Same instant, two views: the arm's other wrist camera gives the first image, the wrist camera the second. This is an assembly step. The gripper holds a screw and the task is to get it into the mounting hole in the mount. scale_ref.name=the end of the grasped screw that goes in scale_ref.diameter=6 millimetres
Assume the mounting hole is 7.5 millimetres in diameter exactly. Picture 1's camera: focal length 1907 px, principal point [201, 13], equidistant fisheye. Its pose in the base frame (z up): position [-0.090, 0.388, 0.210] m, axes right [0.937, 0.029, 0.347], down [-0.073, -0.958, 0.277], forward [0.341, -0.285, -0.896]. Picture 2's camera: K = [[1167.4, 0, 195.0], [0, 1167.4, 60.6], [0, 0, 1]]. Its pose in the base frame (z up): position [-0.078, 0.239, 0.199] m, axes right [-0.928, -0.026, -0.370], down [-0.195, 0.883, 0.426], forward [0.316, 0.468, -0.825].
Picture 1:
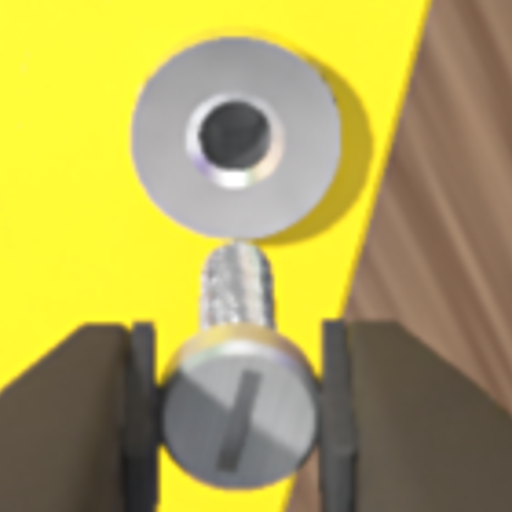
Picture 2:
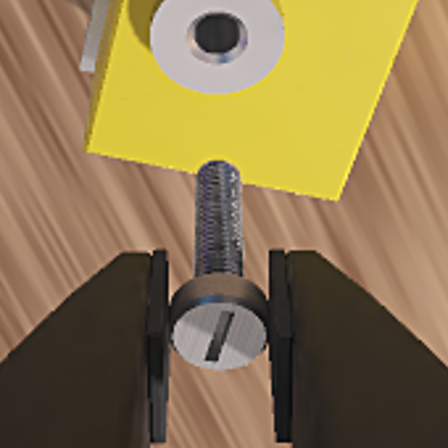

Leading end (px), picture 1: [237, 273]
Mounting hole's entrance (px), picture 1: [235, 139]
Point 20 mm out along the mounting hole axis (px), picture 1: [235, 198]
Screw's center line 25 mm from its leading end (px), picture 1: [239, 398]
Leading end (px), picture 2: [218, 176]
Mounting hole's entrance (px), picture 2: [217, 38]
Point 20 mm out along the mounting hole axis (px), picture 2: [218, 111]
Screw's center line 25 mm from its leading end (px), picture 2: [219, 312]
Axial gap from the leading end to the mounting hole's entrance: 36.5 mm
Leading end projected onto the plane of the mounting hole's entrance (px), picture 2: [216, 31]
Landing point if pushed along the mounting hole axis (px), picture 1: [236, 152]

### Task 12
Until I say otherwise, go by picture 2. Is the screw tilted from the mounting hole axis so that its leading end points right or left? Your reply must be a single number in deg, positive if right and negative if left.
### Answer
0

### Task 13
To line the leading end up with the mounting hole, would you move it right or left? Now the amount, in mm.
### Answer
Right, 0.1 mm

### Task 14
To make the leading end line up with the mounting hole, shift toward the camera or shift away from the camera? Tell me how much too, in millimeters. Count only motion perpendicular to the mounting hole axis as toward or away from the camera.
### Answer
Away, 1.3 mm

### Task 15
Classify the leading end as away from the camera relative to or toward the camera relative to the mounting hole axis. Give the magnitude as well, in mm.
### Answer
Toward, 1.3 mm

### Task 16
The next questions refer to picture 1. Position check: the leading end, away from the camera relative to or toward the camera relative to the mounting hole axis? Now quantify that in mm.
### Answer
Away, 1.3 mm

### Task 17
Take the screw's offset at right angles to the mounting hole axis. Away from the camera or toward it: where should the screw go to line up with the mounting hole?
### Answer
Toward it
